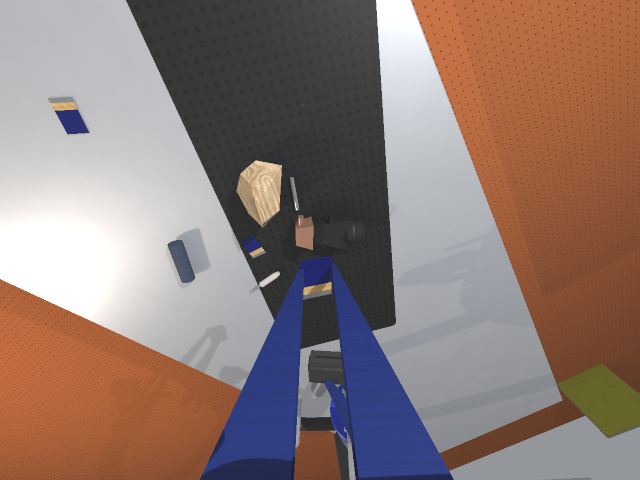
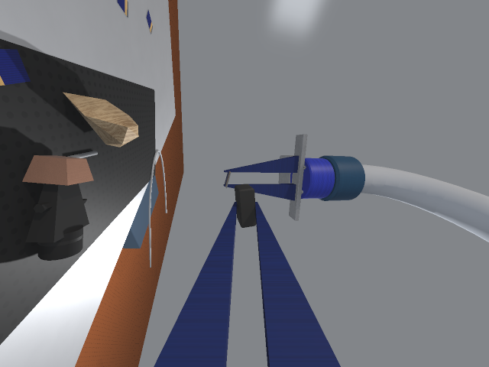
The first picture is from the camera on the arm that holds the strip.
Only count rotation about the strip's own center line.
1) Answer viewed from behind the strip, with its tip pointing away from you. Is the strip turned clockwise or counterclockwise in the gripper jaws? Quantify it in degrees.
Counterclockwise, 14.2°

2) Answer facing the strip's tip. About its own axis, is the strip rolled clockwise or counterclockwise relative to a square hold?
Clockwise

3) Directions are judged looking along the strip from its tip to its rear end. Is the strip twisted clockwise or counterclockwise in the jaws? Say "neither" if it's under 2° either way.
Clockwise

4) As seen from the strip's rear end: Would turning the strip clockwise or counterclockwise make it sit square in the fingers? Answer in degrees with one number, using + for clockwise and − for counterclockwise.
14.2
